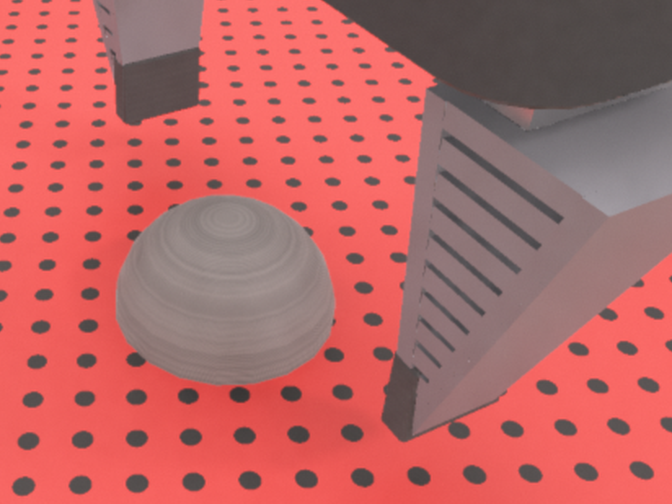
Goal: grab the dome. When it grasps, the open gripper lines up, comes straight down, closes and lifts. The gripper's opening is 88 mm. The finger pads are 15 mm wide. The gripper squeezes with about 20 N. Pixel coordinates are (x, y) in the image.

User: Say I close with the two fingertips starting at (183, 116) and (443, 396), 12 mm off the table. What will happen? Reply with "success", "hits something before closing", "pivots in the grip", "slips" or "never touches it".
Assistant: slips
